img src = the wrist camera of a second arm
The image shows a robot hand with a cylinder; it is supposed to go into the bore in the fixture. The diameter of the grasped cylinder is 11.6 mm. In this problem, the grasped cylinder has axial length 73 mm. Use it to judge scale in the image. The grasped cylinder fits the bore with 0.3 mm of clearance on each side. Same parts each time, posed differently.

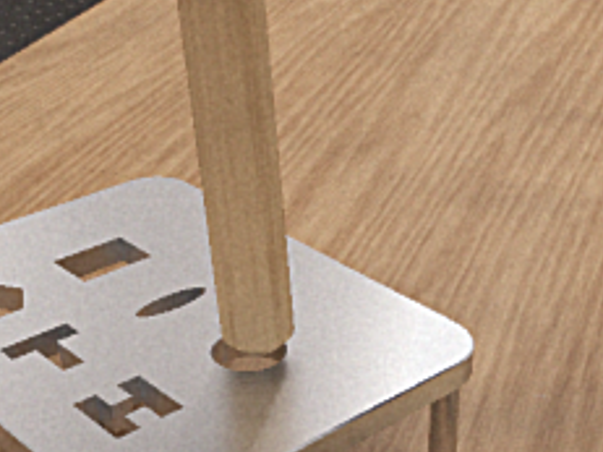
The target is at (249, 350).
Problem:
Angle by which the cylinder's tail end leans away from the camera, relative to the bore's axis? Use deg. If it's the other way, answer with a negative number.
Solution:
-1.2
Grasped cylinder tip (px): (259, 341)
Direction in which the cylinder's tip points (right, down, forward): [0.03, 0.79, 0.61]

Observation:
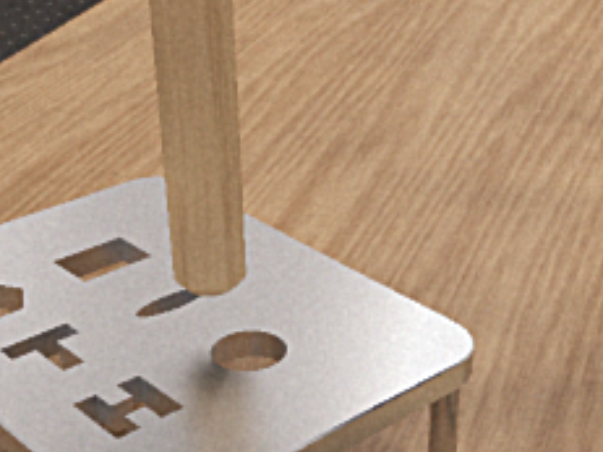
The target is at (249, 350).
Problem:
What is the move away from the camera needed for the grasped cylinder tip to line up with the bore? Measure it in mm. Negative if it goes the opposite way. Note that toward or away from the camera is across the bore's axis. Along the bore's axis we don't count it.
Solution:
-8
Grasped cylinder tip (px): (210, 285)
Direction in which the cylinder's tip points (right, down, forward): [-0.02, 0.81, 0.59]

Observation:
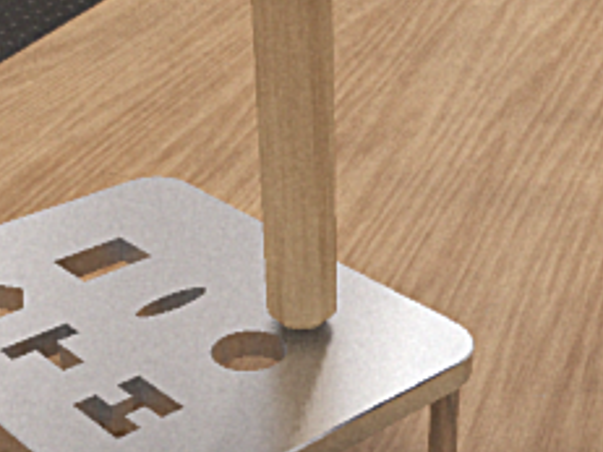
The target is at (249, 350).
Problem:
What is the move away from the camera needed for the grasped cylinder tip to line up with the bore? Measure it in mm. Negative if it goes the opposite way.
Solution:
-9
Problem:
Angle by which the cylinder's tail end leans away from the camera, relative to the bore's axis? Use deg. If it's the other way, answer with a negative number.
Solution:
0.1
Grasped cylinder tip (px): (302, 317)
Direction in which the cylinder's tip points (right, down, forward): [-0.01, 0.81, 0.58]

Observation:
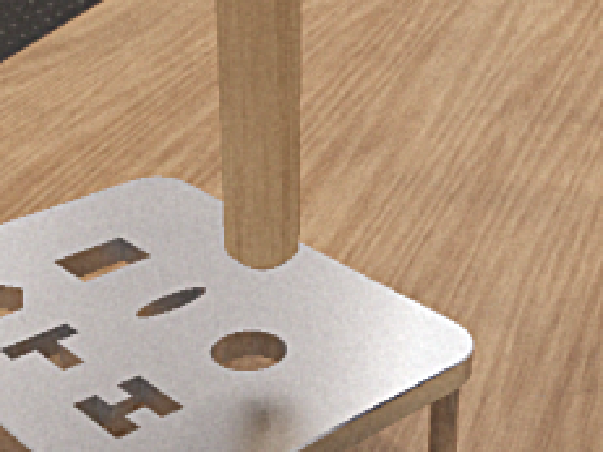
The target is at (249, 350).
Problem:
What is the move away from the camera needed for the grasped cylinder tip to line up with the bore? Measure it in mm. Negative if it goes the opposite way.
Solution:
-5
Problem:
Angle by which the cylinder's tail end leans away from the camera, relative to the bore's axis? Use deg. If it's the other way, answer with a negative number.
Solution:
-5.2
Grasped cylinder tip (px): (262, 256)
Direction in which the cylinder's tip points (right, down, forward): [-0.06, 0.76, 0.65]

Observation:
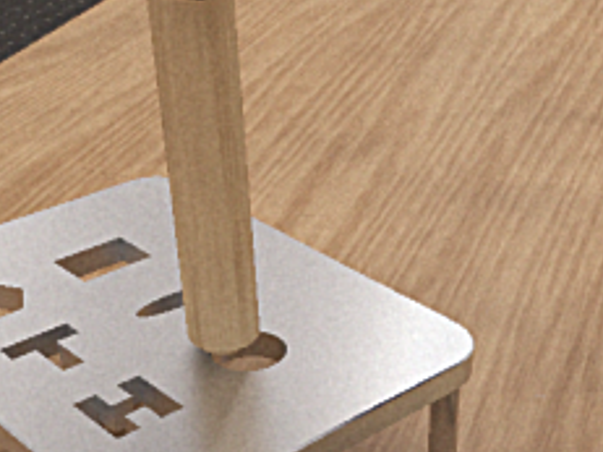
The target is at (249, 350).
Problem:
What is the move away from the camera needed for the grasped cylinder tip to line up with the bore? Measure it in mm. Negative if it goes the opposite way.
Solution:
-3
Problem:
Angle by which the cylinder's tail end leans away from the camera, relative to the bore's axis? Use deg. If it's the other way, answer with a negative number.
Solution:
-2.3
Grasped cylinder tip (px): (224, 341)
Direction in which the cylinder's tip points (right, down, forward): [0.00, 0.78, 0.62]

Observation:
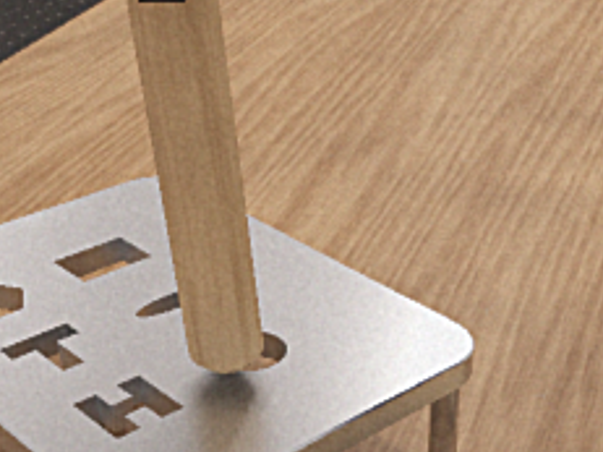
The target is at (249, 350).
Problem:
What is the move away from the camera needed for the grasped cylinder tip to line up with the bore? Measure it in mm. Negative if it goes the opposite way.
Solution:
6
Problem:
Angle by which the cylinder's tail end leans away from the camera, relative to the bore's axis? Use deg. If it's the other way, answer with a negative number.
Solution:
-1.9
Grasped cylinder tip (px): (228, 359)
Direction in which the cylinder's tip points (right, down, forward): [0.04, 0.78, 0.62]

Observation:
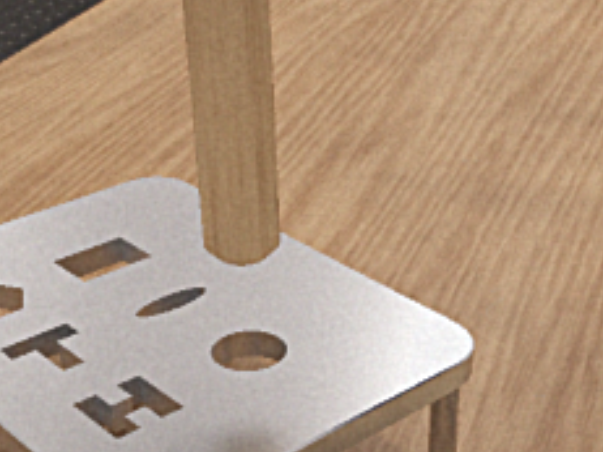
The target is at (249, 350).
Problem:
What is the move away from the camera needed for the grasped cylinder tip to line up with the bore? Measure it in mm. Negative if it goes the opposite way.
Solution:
0
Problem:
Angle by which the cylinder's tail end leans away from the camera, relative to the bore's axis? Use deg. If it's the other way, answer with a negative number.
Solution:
0.0
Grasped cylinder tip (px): (242, 254)
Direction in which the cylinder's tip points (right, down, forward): [-0.01, 0.81, 0.59]

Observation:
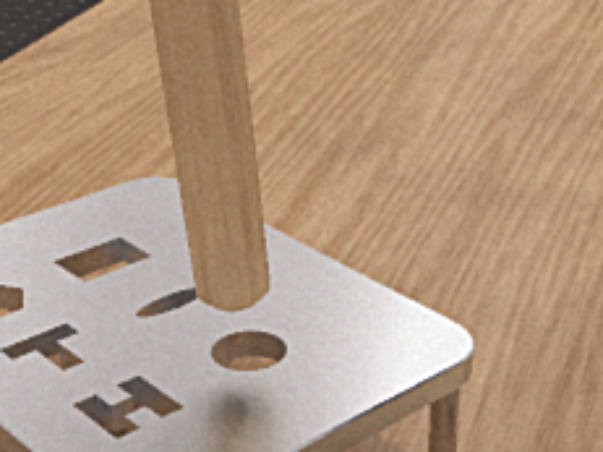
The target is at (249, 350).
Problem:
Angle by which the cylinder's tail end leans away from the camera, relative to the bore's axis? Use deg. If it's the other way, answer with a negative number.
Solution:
-3.3
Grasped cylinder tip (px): (234, 298)
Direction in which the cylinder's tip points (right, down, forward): [0.03, 0.77, 0.64]
